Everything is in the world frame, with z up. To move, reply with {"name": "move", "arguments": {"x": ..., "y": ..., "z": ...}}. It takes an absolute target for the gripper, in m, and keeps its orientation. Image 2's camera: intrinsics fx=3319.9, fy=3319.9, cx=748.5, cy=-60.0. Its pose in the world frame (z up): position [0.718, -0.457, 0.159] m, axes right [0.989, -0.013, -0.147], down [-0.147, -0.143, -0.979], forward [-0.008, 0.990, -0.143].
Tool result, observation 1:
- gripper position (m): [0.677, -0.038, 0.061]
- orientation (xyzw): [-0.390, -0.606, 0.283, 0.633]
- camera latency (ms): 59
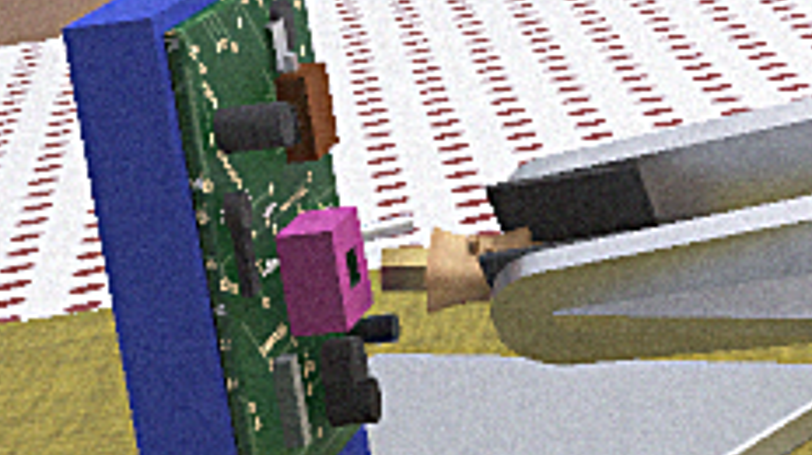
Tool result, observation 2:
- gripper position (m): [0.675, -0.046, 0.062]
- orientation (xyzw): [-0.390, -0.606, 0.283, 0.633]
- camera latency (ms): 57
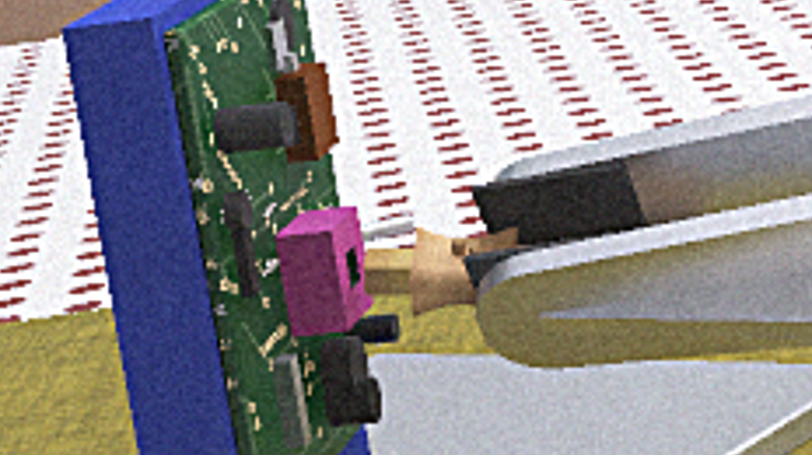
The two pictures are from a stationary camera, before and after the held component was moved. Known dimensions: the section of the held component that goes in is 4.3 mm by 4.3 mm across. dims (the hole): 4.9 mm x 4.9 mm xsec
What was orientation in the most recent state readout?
[-0.390, -0.606, 0.283, 0.633]

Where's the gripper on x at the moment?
0.675 m
